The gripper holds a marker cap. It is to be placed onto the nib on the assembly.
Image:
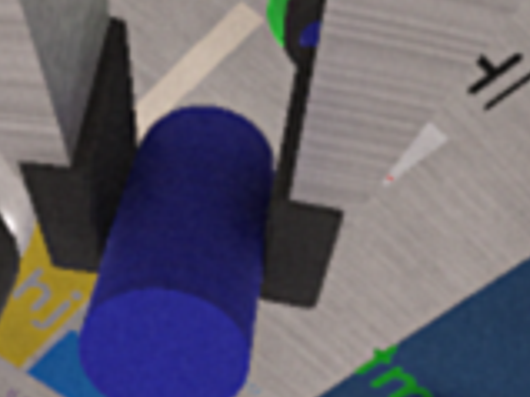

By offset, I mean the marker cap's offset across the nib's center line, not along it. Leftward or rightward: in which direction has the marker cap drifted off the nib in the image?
Leftward

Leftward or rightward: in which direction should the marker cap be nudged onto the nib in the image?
Rightward

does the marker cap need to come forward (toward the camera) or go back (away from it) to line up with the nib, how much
forward, 5.1 mm

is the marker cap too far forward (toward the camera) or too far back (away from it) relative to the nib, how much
too far back, 5.1 mm

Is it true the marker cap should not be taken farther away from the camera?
Yes

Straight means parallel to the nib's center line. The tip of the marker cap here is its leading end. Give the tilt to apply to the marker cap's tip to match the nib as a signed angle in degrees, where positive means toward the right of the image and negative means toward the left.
+2°

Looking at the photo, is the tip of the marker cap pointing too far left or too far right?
It's pointing too far left.

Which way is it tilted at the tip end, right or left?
left
